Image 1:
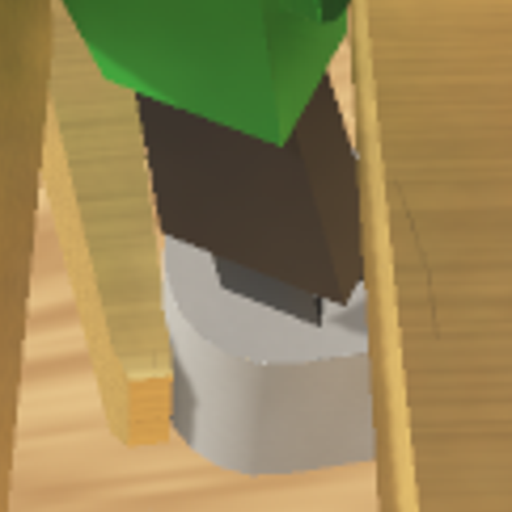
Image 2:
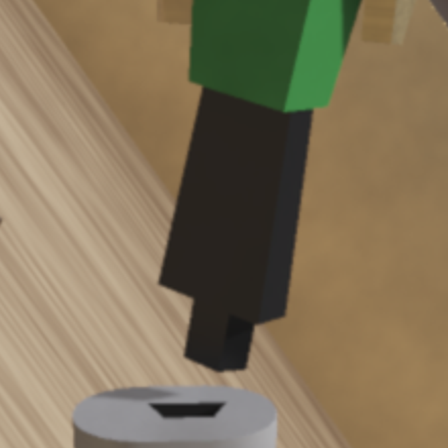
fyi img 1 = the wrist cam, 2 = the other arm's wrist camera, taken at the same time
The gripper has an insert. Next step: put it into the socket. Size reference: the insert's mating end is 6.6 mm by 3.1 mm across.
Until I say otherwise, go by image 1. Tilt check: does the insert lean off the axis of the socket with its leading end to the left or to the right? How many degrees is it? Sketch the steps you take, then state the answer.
Leading end at (283,287)
20 mm back along its center line: (239,114)
If it were straight, that would be at (304,111)
The difference has a component of 64.3 px to the left
At about 18.83 px/mm, that's 64.3 / 18.83 = 3.4 mm
Its back end leans asin(3.4 / 20) = 10° that way, so its leading end points to the right
Answer: 10° right
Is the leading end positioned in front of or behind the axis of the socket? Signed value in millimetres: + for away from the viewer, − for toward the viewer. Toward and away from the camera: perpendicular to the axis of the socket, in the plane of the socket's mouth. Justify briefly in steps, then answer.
Image 1: leading end at (283,287), socket at (305,261)
Image 2: leading end at (209,362), socket at (188,410)
Let g be the gap along the axis, d the offset away from image 1's camera, and s the offset to the right in image 1
s ≈ -1.1 mm
In image 1 it looks -1.7 mm out along the axis: 0.48 g + 0.88 d + 0.01 s = -1.7
In image 2 it looks 4.6 mm out along the axis: 0.93 g - 0.36 d + 0.11 s = 4.6
Solving: g = 3.6 mm, d = -3.9 mm
Answer: -3.9
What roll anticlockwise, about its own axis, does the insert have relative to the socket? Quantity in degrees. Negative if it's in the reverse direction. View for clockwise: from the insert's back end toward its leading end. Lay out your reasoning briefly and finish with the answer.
Across its leading end, its midline runs from (235,268) to (331,307)
Matched to the socket, that would run from (230,300) to (336,275)
So it's rolled about 38° clockwise
Answer: -38
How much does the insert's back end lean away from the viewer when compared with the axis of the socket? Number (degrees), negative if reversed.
-1
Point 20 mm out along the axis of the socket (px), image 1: (328,88)
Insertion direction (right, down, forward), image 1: [-0.04, 0.55, 0.83]
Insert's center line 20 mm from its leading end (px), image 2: (246,158)
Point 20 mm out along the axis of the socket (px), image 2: (185,202)
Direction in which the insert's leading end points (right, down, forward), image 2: [-0.17, 0.88, 0.45]
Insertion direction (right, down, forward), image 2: [0.00, 0.90, 0.44]
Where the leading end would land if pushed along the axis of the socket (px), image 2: (210,397)
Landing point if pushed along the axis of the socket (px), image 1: (279,315)
